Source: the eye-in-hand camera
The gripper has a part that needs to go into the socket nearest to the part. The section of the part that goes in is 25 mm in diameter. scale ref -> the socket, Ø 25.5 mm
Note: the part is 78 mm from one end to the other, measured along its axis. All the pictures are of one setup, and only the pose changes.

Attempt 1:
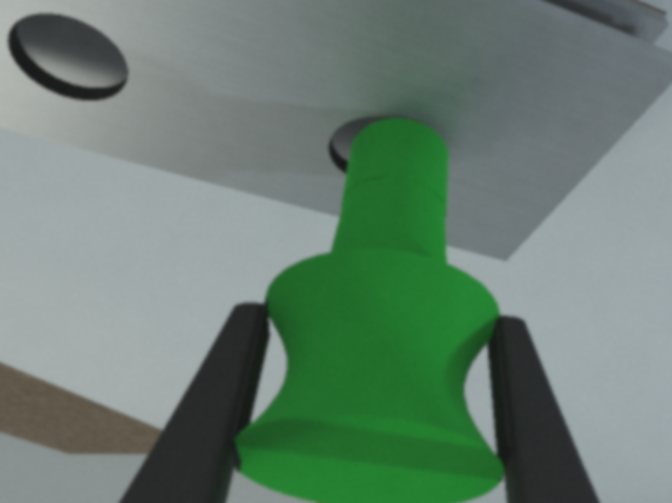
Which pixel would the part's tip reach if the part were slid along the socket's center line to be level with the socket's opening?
(400, 149)

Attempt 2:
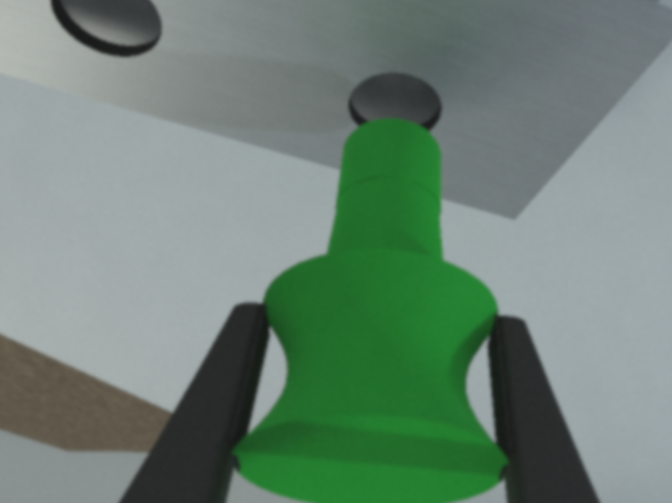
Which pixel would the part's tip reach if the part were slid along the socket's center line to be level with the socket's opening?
(395, 108)
